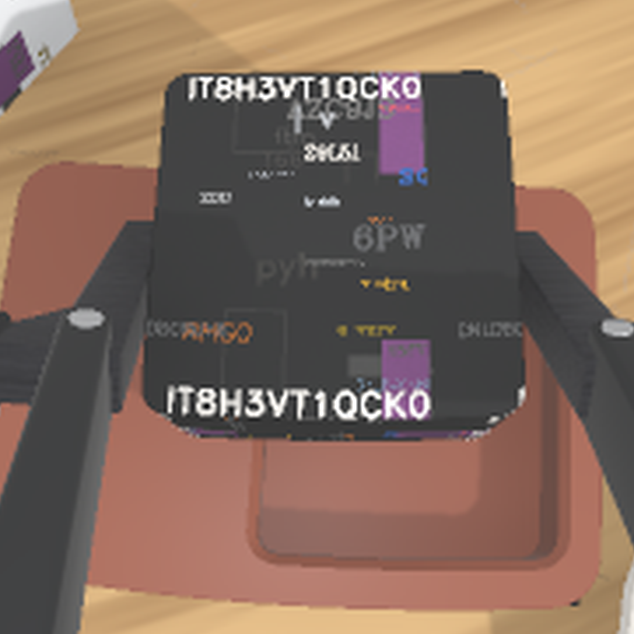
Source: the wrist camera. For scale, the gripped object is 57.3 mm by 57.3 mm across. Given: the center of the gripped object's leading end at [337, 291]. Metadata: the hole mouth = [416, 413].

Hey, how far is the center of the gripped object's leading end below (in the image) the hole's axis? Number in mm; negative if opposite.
-22.6
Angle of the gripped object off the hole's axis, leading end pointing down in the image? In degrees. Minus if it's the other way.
0
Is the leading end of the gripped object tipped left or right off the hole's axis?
Right
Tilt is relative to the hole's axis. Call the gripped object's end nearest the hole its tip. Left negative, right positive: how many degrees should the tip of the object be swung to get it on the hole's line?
-3°
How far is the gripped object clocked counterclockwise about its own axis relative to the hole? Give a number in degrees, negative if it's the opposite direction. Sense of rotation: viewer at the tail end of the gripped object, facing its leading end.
2
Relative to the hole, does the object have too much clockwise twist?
No.
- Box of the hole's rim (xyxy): [254, 264, 559, 559]
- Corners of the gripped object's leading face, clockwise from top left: [195, 151], [480, 150], [492, 438], [177, 436]
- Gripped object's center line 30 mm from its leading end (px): [335, 244]
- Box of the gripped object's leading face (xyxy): [177, 150, 492, 438]
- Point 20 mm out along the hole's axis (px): [430, 398]
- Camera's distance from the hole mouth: 19.0 cm
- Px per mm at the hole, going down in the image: 5.0
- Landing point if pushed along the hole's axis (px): [334, 303]
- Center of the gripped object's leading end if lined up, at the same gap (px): [423, 406]
